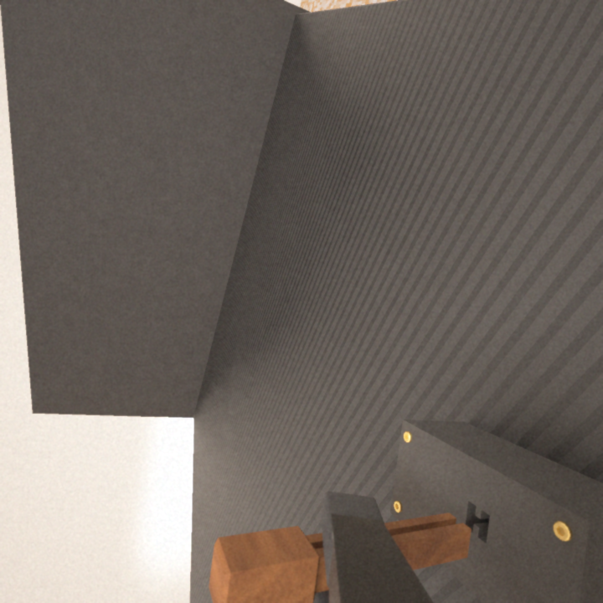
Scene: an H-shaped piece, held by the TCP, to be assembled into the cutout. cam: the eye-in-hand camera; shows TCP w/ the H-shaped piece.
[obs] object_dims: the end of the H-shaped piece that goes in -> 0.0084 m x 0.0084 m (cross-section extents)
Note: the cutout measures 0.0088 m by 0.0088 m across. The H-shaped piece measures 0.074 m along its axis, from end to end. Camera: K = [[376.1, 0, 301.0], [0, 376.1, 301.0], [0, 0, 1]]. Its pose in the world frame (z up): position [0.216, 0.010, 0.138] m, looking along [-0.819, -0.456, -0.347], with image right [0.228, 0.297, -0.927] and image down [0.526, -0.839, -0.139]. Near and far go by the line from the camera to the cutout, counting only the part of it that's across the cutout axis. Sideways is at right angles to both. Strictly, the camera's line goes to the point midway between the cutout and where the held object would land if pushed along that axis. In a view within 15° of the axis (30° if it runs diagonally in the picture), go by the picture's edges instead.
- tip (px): (458, 534)
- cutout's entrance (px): (477, 521)
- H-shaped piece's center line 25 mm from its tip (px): (392, 547)
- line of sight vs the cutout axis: 46 degrees
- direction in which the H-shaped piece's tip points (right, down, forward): [0.90, 0.12, 0.42]
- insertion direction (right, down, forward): [0.93, 0.14, 0.35]
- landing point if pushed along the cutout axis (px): (485, 531)
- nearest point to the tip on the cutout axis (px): (450, 523)

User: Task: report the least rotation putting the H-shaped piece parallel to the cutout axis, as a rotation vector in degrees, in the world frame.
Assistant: [1, -4, 0]

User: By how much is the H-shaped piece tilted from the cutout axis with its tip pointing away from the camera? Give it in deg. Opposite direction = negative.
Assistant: 3

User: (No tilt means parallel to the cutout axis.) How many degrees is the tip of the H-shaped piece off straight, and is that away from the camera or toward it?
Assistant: 3°, away from the camera

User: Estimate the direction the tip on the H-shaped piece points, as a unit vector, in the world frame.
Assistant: [-0.08, -0.02, -1.00]

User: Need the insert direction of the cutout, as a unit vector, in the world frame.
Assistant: [0.00, 0.00, -1.00]

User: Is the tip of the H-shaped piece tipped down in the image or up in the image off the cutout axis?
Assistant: up

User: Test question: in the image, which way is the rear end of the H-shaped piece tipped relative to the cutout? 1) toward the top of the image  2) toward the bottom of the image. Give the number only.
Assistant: 2

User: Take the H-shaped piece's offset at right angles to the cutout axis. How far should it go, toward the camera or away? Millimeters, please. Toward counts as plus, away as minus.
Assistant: -2.2 mm

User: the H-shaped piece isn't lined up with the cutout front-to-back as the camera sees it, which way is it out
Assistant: forward, toward the camera
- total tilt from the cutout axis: 5 degrees
